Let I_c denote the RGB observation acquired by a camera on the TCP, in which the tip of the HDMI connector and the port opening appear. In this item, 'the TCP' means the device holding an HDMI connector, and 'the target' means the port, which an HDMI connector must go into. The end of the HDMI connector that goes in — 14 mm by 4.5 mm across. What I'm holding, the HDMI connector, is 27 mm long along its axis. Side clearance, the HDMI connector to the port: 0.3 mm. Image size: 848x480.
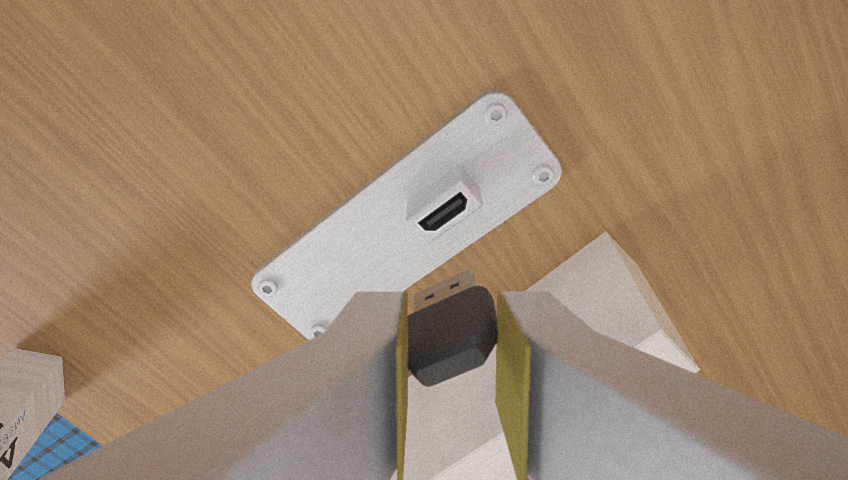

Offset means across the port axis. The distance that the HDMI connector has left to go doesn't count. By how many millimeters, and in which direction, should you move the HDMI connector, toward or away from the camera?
4 mm toward the camera
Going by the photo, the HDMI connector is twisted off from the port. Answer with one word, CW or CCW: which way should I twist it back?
CCW
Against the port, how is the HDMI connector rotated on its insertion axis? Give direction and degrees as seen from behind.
Clockwise 11°
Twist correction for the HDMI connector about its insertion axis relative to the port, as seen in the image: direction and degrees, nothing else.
counterclockwise 11°
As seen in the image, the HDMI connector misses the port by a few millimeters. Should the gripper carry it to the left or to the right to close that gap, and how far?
To the right, 1 mm
